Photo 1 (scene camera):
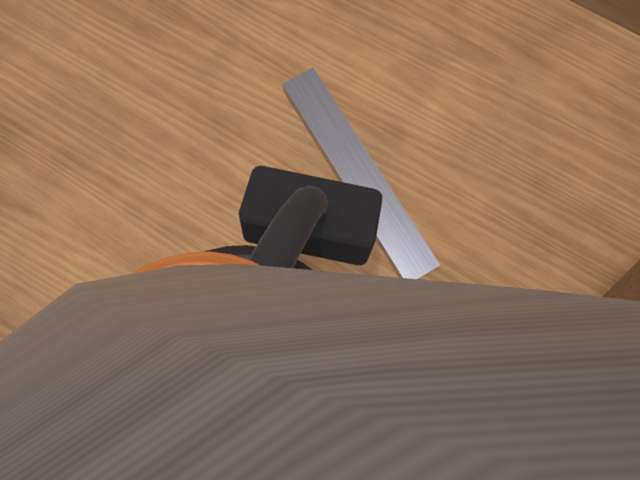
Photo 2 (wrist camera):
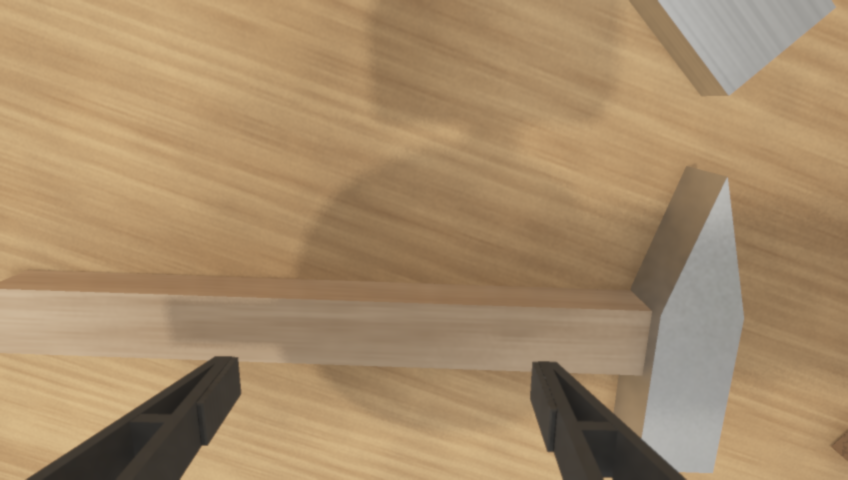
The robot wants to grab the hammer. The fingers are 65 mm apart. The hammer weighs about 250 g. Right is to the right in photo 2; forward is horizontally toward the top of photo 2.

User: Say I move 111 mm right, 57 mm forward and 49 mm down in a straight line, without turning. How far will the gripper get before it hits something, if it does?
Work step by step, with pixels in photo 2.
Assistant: Path of the gripper's tip: (385, 377) to (789, 112)
Height above the table: 41 mm to -8 mm
After 55 mm, a finger hits the hammer at (710, 238).
Answer: About 55 mm
